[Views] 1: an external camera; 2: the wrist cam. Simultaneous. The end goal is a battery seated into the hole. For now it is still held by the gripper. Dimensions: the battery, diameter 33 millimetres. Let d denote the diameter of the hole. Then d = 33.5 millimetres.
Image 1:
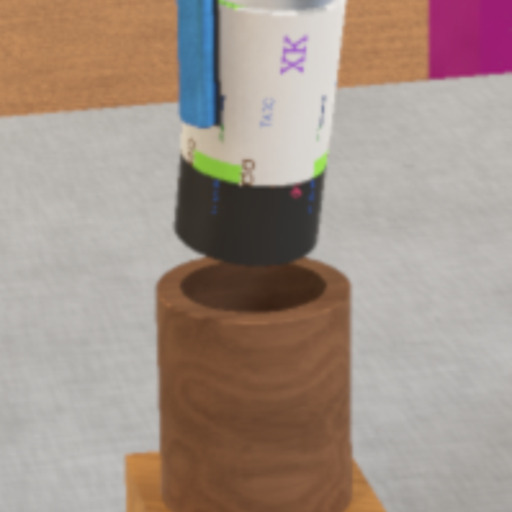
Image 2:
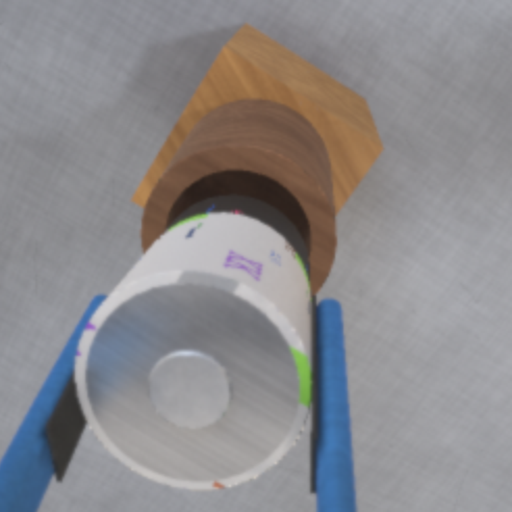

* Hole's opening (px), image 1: (252, 285)
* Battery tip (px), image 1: (245, 233)
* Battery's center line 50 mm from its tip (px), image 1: (266, 32)
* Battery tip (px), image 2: (232, 271)
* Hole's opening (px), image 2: (237, 240)
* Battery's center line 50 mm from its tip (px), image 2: (201, 358)
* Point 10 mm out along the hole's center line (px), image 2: (233, 258)
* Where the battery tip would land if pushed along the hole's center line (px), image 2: (237, 249)
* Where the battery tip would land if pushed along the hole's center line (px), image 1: (246, 283)

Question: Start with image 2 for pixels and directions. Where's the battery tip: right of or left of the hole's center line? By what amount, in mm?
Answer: Right, 0.6 mm

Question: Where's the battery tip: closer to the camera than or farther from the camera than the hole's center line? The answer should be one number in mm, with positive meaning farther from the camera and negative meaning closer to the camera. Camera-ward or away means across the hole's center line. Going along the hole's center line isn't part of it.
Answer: 2.0

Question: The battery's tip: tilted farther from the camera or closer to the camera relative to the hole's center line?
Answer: Farther

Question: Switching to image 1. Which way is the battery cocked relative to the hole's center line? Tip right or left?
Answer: Left

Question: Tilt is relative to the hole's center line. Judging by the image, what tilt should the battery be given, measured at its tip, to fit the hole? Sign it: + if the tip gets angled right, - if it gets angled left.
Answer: 6.1°
